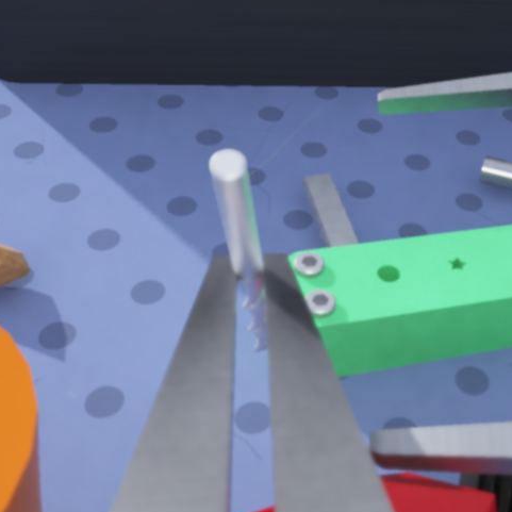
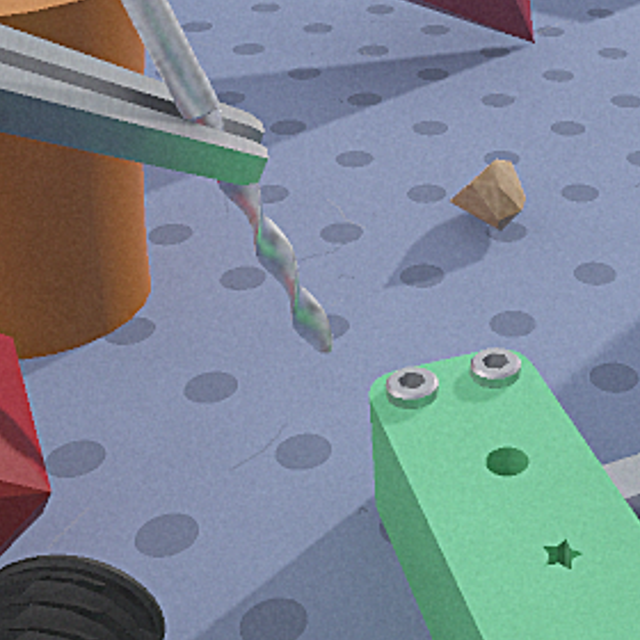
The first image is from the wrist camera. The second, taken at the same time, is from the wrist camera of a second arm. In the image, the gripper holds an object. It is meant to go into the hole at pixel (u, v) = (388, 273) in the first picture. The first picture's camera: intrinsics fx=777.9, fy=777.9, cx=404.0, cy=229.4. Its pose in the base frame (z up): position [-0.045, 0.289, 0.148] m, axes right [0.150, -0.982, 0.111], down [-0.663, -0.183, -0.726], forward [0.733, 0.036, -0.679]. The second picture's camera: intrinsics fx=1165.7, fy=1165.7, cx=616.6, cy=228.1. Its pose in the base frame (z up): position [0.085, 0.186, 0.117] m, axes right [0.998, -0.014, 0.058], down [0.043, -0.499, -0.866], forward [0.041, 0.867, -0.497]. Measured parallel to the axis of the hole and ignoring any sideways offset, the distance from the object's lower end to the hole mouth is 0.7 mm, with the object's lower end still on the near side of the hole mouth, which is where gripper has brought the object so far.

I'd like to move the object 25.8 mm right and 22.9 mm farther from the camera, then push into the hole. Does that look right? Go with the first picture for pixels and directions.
No. Tilt the object's top 19° farther from the camera, pivoting on its lower end. Then make that move, and slide it straight in.
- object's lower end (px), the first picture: [263, 344]
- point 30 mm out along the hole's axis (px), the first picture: [403, 171]
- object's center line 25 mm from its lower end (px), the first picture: [254, 296]
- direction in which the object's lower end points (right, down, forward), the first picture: [-0.09, 0.47, 0.88]
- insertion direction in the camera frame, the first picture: [-0.11, 0.73, 0.68]
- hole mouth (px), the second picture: [507, 461]
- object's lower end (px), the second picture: [323, 346]
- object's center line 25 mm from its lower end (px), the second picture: [246, 197]
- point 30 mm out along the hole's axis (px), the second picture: [510, 255]
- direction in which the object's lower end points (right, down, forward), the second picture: [0.26, 0.82, 0.52]
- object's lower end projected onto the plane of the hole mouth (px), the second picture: [323, 350]
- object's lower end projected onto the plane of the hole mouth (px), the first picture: [263, 346]
